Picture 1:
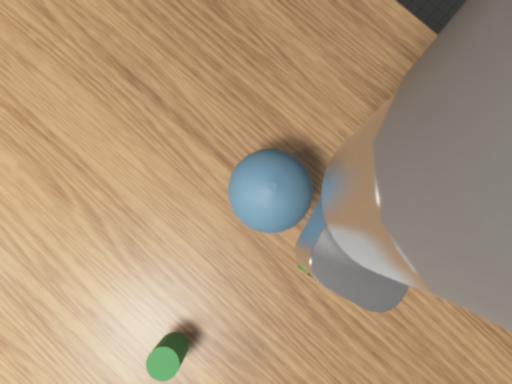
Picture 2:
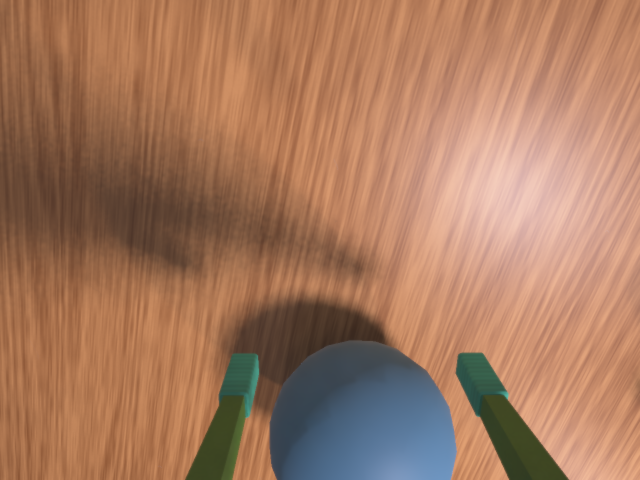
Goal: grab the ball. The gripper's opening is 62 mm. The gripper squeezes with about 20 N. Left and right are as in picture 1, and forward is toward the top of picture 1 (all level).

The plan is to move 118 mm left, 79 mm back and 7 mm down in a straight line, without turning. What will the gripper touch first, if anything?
The ball
